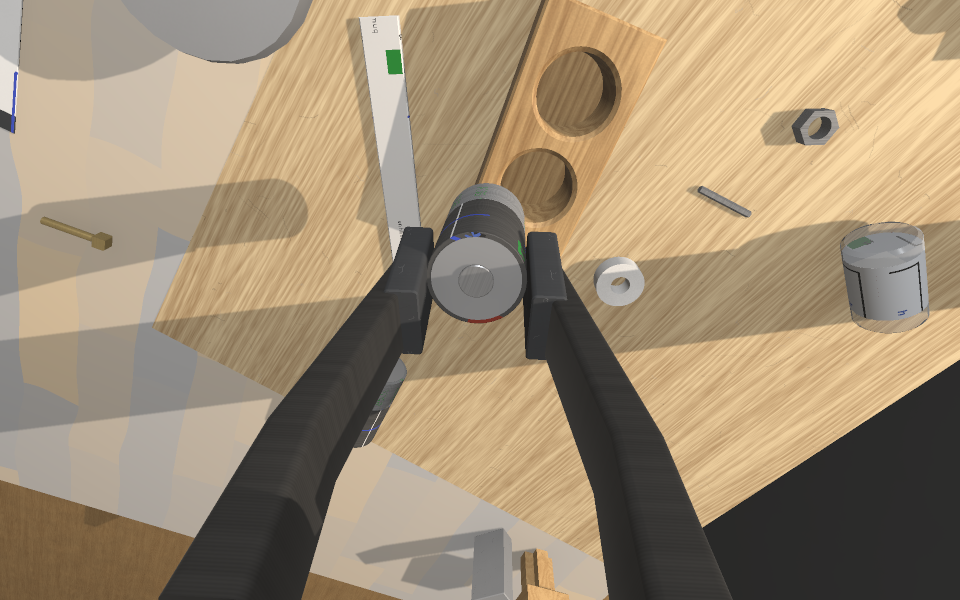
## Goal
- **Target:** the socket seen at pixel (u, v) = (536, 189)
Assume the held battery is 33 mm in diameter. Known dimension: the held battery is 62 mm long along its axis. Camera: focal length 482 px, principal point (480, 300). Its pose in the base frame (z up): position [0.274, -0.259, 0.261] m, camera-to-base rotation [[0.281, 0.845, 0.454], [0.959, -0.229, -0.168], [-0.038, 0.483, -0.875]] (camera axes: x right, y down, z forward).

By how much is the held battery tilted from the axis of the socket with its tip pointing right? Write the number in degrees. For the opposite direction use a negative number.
2
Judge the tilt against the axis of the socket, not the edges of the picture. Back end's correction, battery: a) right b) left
a
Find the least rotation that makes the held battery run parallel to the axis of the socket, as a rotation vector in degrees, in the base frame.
[-1, 2, 0]
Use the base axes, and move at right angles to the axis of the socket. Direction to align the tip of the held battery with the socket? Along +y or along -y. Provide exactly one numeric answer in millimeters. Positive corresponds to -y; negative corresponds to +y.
-23.9
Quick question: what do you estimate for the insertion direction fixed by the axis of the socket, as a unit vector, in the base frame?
[0.00, 0.00, -1.00]
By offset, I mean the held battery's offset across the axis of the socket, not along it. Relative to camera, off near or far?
Far
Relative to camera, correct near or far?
Near
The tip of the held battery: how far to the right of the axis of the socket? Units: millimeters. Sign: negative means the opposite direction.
-23.6
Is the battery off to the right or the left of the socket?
It's off to the left.
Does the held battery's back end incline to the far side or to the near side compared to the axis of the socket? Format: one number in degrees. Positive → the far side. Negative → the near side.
-1
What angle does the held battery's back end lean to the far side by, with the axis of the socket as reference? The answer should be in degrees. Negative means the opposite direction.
-1
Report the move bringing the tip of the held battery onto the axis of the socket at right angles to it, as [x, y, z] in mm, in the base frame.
[0.4, 23.9, 0.0]
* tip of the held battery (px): (486, 220)
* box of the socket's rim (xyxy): [500, 152, 573, 224]
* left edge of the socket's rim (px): (500, 192)
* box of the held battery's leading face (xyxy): [449, 182, 524, 255]
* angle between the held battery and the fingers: 10°
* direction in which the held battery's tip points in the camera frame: [0.07, -0.46, 0.88]
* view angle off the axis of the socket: 17°
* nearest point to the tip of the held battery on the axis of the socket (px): (540, 207)
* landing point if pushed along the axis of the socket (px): (488, 202)
